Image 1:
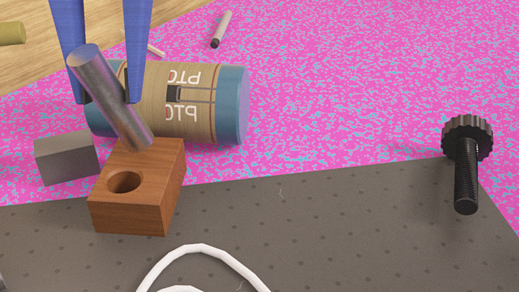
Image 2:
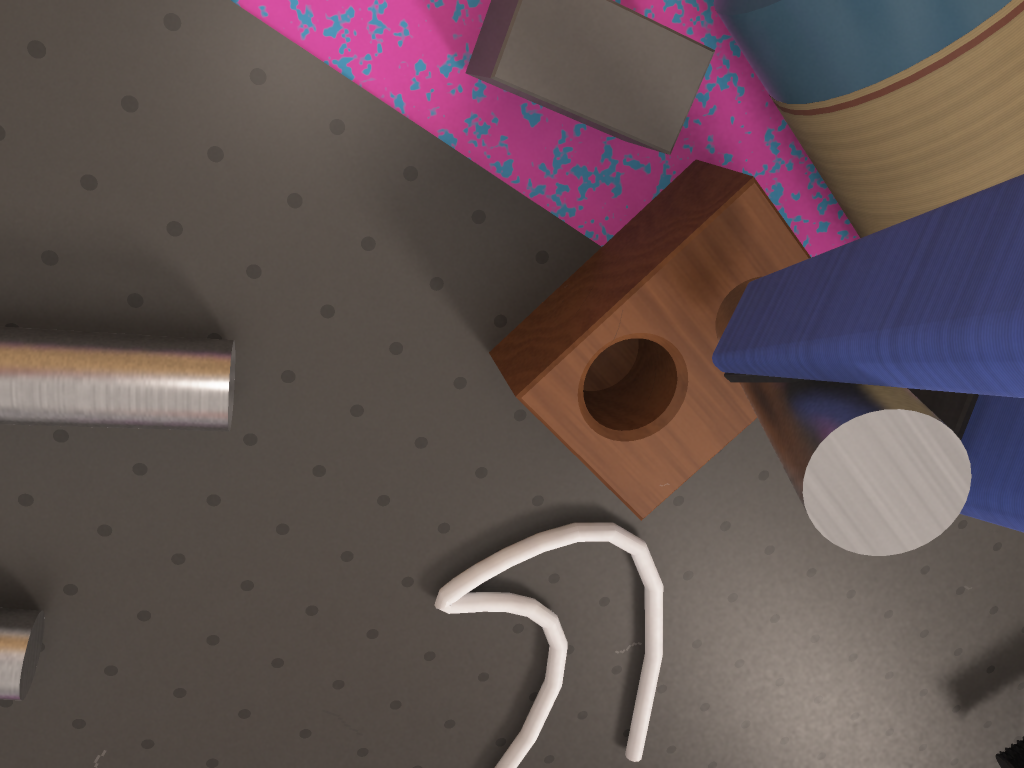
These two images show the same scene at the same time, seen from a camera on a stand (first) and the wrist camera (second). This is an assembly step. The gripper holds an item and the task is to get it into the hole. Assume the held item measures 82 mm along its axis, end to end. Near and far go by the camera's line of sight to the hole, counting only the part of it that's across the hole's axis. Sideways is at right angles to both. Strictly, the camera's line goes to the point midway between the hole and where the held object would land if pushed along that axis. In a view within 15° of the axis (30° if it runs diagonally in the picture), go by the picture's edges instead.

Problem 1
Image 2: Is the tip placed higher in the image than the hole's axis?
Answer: Yes
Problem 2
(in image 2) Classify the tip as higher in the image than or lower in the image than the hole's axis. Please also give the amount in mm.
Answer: Higher, 30 mm
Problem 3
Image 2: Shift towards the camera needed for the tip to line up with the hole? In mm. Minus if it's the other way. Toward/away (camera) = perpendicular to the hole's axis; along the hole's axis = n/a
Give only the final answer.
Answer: +10
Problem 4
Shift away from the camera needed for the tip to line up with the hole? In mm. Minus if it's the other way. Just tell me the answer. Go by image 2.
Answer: -10
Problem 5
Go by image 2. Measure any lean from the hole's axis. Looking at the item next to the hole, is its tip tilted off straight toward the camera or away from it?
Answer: Its tip is tilted off away from the camera.
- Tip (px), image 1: (140, 141)
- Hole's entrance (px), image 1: (123, 180)
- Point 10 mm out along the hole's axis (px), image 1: (120, 169)
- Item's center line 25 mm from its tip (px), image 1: (124, 118)
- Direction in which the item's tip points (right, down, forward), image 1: [0.27, 0.64, 0.72]
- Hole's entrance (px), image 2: (633, 388)
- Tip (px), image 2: (764, 323)
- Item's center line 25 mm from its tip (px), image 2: (789, 356)
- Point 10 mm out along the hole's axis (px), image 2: (649, 404)
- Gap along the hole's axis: 10 mm
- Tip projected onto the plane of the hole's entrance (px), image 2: (743, 310)
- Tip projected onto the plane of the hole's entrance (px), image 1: (142, 152)
